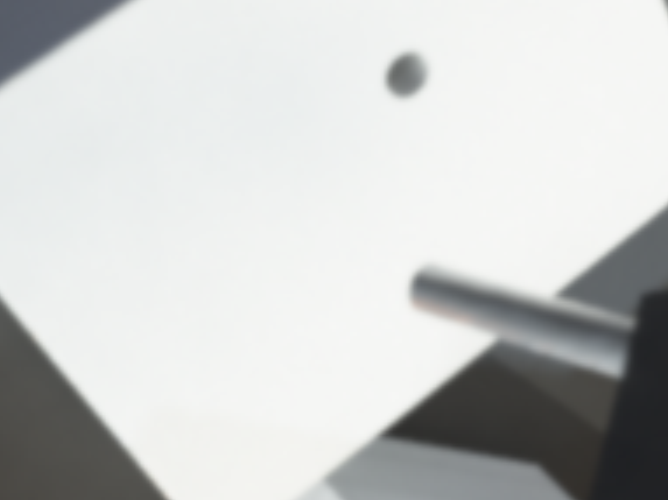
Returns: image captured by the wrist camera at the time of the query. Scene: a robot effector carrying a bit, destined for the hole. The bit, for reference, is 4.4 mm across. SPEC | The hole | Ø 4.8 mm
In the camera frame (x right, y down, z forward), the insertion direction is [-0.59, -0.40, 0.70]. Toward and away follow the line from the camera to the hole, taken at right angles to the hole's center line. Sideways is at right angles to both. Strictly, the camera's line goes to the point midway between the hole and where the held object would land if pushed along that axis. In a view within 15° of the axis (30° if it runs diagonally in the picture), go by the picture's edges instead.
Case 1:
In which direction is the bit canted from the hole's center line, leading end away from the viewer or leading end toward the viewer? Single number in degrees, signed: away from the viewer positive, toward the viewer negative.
-7

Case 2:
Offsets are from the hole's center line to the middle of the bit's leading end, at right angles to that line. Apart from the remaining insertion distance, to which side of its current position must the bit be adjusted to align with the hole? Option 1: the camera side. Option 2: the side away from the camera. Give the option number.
2

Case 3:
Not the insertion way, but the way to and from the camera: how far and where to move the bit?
1.9 mm farther from the camera

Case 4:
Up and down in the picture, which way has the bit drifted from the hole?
Down

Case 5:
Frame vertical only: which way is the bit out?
Toward the bottom

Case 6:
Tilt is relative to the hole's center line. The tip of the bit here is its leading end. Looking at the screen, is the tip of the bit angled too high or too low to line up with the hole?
Too low

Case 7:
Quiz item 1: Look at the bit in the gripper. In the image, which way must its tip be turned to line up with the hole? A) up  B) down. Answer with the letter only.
A

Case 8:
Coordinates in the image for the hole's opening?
(407, 75)

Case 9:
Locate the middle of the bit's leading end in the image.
(422, 286)

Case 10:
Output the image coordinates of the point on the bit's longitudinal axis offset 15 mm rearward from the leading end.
(563, 329)

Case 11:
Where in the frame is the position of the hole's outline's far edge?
(423, 88)

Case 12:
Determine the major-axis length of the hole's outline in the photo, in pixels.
52

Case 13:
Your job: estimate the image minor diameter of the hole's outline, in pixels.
42

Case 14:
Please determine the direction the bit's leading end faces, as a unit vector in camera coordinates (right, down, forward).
[-0.82, -0.19, 0.54]

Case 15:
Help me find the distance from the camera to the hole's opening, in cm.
16.9 cm

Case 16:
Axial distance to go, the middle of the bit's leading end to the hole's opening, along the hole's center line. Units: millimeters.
23.0 mm

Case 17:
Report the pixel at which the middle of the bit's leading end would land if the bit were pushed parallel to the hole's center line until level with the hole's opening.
(300, 175)

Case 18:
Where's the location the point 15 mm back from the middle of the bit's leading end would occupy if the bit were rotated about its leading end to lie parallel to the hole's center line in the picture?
(517, 373)

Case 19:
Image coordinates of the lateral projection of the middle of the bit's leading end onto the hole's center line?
(538, 173)

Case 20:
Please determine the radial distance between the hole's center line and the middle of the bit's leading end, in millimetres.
13.5
